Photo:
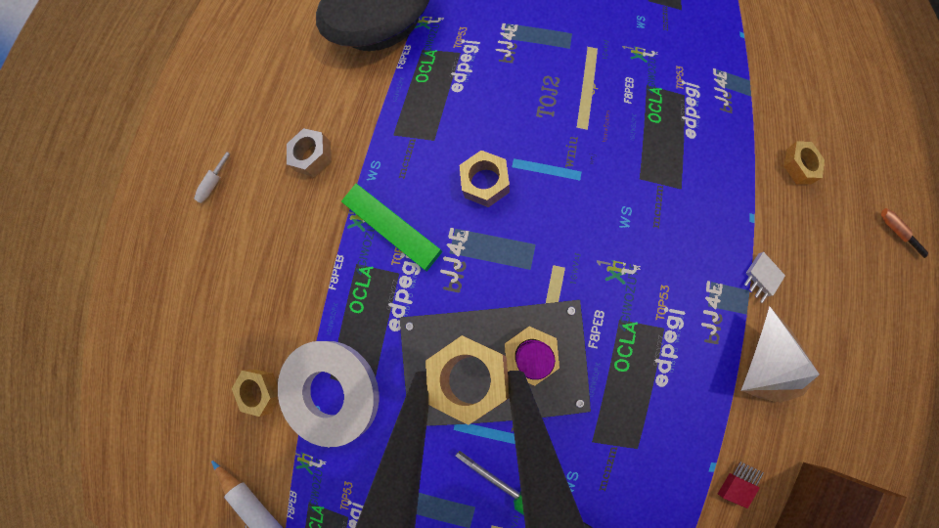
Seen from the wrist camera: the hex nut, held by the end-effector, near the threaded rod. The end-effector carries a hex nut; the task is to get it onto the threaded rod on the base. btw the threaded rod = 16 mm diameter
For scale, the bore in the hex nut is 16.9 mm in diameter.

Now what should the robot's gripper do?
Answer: Swing the hex nut's back end 4° to the right and 6° toward the bottom of the picture, pivoting on its leading end. Move the hex nut 2.35 cm to the right and 0.57 cm toward the top of the picture. Then push it straight on.
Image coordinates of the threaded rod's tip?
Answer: [536, 361]
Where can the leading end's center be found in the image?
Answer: [472, 380]
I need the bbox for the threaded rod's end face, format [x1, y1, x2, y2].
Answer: [517, 342, 554, 379]
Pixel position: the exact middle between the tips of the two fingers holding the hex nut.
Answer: [469, 376]
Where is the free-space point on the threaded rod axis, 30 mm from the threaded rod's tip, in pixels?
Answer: [540, 366]
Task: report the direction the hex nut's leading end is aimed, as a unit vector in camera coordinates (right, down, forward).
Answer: [0.17, 0.28, 0.95]
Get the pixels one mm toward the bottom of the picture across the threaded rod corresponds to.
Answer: 2.5
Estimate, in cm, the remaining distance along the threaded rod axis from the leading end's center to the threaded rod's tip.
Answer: Unclear from nearly end-on: about 0.90 to 2.70 cm. A look from the side would help.
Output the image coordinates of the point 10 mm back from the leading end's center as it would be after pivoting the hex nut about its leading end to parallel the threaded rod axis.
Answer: [469, 383]
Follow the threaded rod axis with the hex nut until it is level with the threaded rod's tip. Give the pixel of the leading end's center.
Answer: [476, 375]
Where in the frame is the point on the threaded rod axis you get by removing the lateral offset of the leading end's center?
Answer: [538, 364]
